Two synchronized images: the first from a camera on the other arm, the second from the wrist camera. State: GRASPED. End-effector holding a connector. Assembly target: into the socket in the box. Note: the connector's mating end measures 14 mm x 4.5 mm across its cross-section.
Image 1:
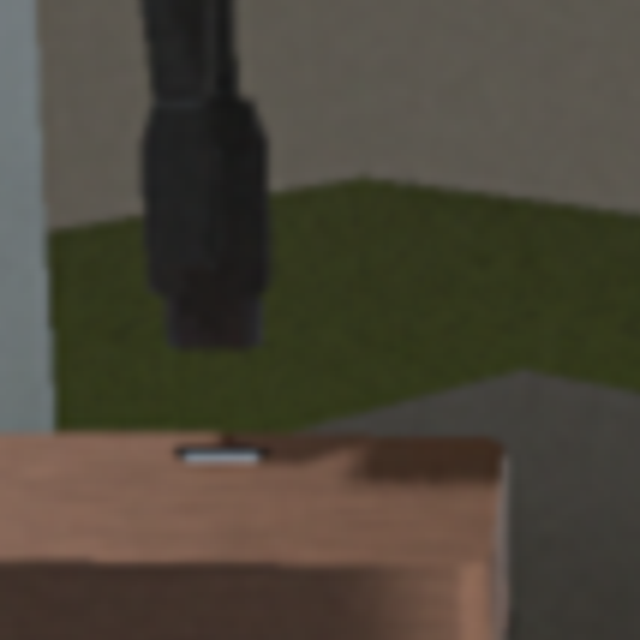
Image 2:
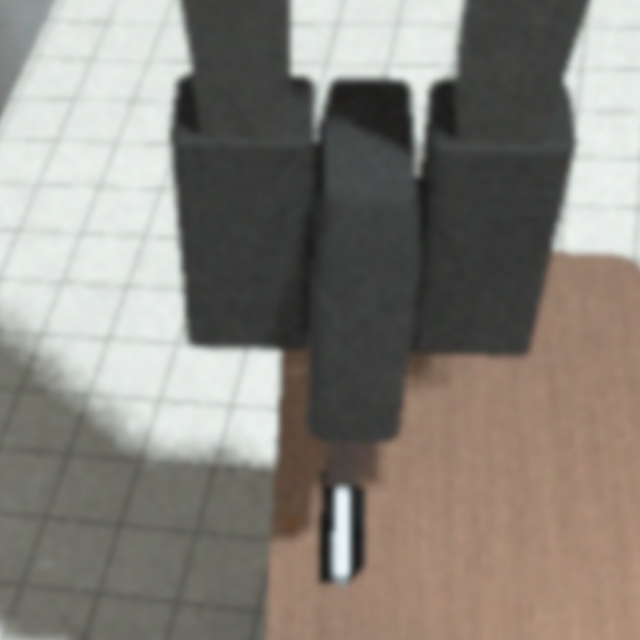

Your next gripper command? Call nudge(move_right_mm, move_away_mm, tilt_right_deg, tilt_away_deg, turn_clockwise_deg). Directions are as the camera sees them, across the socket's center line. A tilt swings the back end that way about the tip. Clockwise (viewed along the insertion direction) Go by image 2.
nudge(-0.2, 0.0, 0, 0, 0)
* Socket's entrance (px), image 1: [221, 453]
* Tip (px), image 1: [214, 345]
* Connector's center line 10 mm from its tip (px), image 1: [210, 280]
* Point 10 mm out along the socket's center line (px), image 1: [217, 390]
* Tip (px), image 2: [350, 429]
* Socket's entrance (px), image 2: [342, 526]
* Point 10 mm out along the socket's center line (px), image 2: [345, 473]
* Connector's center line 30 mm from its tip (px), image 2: [365, 200]
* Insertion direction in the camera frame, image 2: [0.01, 0.58, 0.81]
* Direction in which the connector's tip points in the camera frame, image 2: [0.00, 0.59, 0.81]
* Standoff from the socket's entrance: 17 mm
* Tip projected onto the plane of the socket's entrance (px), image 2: [344, 526]
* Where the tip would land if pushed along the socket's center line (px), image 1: [221, 453]
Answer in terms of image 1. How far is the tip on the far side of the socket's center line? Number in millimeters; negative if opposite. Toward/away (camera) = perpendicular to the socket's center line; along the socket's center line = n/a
0
